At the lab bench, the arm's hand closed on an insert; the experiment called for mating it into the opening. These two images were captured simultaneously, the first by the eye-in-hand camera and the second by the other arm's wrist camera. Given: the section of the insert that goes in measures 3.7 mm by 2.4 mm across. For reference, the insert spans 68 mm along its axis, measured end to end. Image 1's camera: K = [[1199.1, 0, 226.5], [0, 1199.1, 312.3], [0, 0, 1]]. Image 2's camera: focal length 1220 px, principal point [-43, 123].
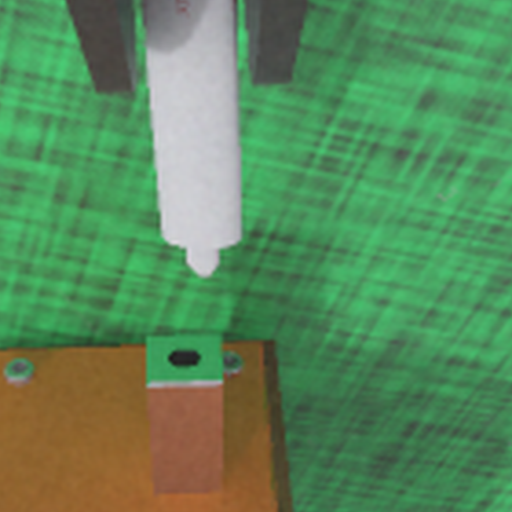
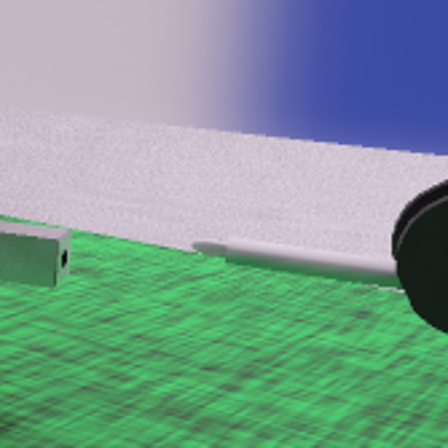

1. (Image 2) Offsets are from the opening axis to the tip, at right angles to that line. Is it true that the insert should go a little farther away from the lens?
Yes
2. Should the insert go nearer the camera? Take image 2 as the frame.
No
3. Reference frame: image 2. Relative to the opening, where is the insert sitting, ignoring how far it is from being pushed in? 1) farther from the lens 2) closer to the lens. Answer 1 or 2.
2
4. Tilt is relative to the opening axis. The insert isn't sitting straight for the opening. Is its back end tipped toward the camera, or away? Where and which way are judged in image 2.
Away
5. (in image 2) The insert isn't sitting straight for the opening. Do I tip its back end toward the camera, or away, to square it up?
Toward
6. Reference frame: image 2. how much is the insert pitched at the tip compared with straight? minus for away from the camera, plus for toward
+3°
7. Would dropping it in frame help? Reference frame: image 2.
Yes
